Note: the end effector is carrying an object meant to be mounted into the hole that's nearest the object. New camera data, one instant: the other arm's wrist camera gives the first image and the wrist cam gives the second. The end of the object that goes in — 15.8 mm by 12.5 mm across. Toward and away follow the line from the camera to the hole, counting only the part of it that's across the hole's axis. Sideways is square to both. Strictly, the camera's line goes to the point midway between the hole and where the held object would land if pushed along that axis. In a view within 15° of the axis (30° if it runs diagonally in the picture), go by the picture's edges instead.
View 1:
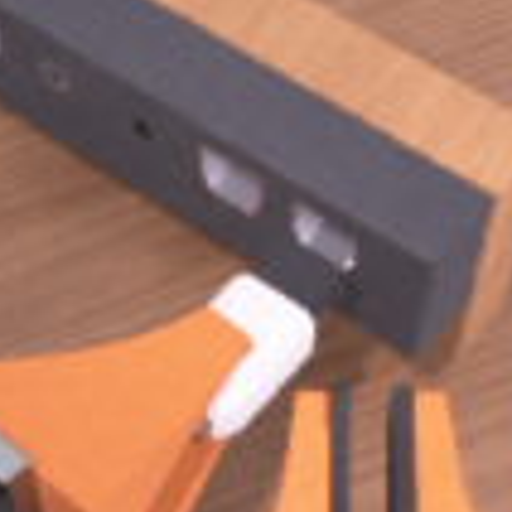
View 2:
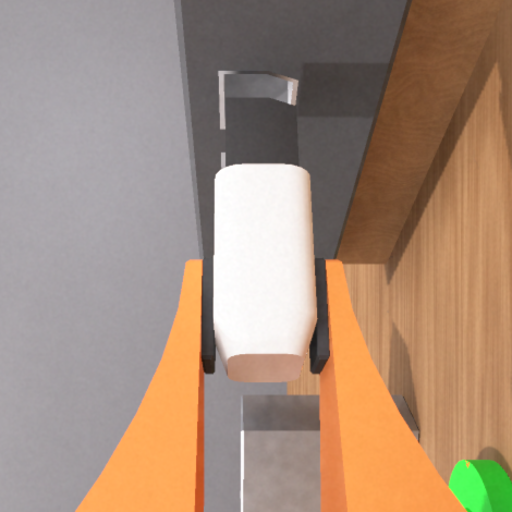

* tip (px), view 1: (316, 269)
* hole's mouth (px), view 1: (324, 240)
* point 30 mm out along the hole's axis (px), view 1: (242, 326)
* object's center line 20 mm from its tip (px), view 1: (261, 327)
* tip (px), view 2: (260, 123)
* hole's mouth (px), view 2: (257, 101)
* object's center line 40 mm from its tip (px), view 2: (263, 328)
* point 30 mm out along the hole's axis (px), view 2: (259, 240)
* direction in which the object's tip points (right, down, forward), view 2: [0.00, -0.90, 0.43]
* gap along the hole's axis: 8 mm
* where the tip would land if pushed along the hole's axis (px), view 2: (259, 90)
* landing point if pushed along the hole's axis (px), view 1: (336, 248)
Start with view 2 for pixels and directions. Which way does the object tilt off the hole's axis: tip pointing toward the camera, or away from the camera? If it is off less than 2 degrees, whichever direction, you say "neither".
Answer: neither
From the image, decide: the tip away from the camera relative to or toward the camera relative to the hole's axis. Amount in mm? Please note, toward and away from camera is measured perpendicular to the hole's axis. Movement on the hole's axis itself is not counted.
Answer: toward, 3 mm
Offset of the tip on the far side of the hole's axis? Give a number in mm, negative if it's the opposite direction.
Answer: -3
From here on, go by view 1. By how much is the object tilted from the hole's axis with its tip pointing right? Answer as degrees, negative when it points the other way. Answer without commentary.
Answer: 0
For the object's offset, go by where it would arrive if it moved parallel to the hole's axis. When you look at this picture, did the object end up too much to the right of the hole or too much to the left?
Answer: right
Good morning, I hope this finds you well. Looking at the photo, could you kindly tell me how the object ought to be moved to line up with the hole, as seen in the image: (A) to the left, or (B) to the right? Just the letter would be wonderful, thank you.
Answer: A
